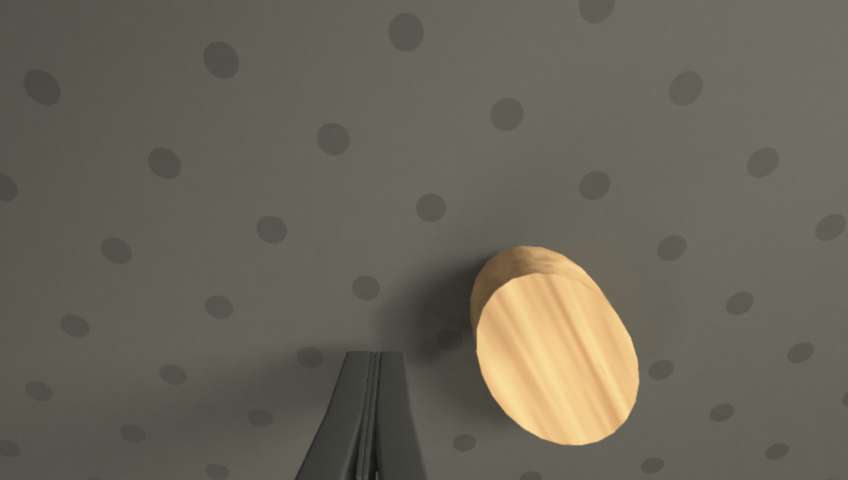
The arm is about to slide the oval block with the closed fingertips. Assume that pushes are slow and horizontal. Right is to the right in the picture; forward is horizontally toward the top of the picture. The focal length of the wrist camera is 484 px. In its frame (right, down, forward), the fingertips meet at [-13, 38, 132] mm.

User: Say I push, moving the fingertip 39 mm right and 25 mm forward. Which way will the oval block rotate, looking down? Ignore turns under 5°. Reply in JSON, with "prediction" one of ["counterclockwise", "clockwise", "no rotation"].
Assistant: {"prediction": "clockwise"}
